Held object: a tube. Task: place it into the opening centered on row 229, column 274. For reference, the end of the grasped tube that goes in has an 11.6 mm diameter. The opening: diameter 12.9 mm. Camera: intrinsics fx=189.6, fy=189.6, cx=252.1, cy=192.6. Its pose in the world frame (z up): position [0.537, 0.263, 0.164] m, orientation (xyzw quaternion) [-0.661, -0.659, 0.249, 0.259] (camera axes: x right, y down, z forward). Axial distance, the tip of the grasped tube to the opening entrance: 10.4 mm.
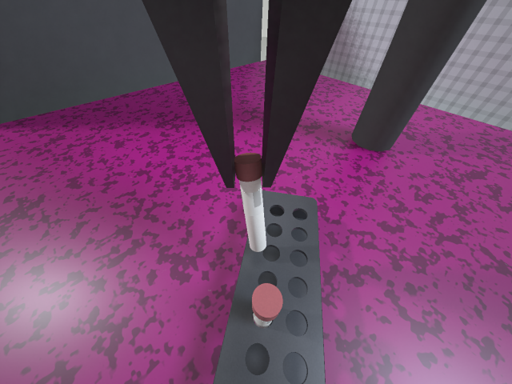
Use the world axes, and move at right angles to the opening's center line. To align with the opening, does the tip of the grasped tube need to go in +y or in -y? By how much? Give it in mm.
+y, 13.9 mm
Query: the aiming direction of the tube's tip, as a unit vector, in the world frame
[0.24, 0.11, -0.97]
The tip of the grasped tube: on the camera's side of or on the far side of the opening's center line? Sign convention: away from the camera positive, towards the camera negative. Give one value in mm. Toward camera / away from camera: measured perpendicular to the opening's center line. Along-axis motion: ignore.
-21.0
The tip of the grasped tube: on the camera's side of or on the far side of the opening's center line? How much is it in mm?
camera's side, 21.0 mm
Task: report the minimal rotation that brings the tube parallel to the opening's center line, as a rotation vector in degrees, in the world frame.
[-6, 14, 0]
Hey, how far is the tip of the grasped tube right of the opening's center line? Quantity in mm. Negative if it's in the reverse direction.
-10.3
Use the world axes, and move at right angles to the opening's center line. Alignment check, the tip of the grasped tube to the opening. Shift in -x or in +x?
-x
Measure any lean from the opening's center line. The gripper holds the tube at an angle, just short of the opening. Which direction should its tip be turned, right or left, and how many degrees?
Left, 9 degrees
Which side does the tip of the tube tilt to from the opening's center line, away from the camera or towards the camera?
towards
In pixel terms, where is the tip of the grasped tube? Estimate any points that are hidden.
[258, 245]
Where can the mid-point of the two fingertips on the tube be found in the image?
[248, 178]
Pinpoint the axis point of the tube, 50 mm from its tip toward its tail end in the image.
[250, 184]
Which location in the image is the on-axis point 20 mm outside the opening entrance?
[277, 215]
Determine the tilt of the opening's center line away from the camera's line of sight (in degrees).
32°
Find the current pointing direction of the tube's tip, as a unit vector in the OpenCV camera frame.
[0.10, 0.82, 0.56]
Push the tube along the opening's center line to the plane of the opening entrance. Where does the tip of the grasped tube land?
[257, 252]
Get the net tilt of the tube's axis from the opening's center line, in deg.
15°
